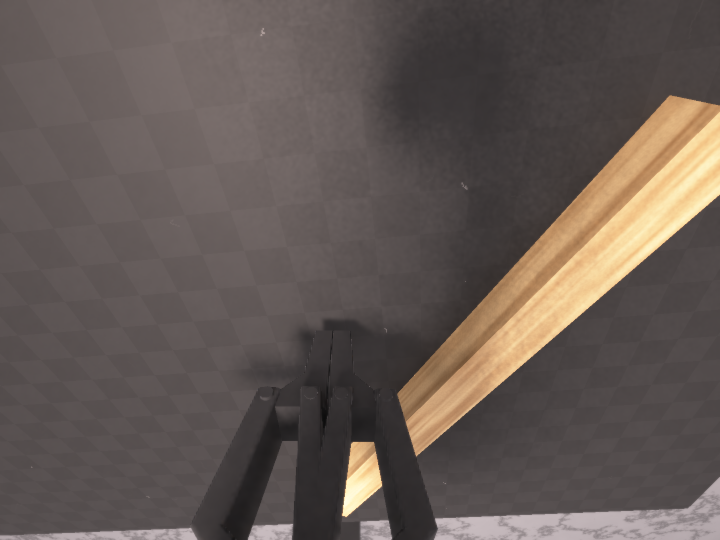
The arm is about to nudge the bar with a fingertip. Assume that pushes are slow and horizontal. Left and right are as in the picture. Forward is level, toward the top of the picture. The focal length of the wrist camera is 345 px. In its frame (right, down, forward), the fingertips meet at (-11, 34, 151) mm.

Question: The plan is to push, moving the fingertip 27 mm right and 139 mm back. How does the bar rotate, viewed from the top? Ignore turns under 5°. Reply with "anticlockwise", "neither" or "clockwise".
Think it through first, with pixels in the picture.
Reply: The push goes from (333, 348) to (383, 492).
In the picture, it goes mostly down.
The center of mass is at (446, 386).
The push's line passes left of the center of mass.
Pushing down, left of the center of mass, turns it counterclockwise.
Answer: anticlockwise

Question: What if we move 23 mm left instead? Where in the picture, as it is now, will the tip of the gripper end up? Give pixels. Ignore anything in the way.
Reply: (281, 348)
